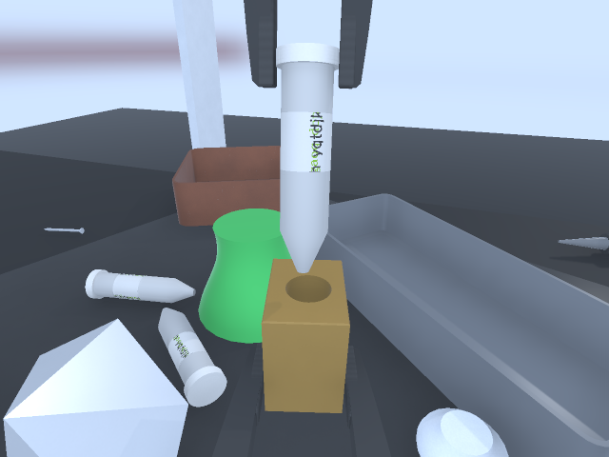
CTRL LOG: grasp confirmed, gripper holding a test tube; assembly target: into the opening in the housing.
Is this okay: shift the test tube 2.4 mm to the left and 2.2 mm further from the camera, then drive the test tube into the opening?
Not yet. That move goes the wrong way. Swing the test tube's rear end 13.1° nearer to the camera, pivoting on its tip. Shift the test tube 2.4 mm to the right and 2.2 mm further from the camera. Then push it straight in.
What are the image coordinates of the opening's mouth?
(308, 288)
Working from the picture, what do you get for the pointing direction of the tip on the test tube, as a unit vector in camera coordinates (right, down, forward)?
[-0.02, 0.97, 0.23]
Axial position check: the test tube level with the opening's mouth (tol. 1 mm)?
No
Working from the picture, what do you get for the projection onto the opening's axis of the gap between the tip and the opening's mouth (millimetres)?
9.5 mm
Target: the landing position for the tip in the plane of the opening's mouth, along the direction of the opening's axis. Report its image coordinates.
(302, 291)
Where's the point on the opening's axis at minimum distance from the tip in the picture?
(309, 268)
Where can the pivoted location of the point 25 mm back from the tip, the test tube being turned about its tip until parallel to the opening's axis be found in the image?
(304, 211)
